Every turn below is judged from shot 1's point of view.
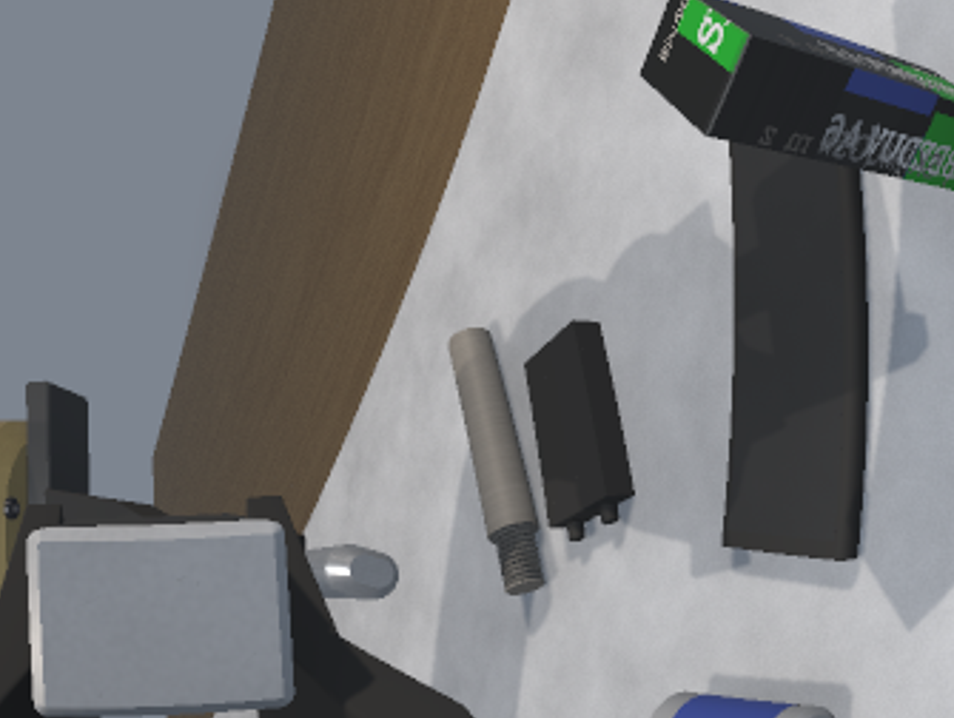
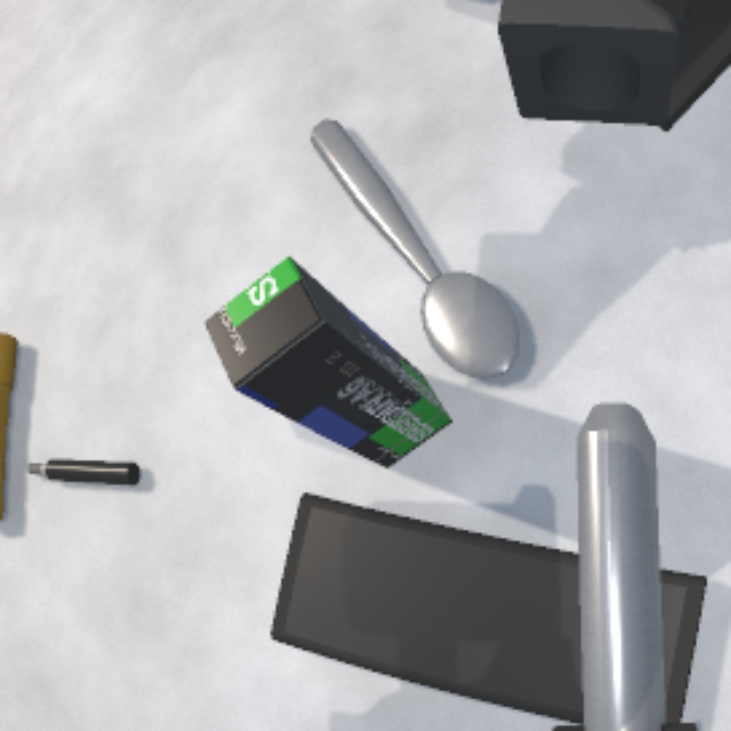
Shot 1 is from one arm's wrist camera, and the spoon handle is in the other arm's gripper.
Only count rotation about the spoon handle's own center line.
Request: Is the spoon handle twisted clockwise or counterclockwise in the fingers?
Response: clockwise
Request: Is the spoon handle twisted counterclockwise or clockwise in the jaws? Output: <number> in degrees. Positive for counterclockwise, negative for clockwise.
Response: -22
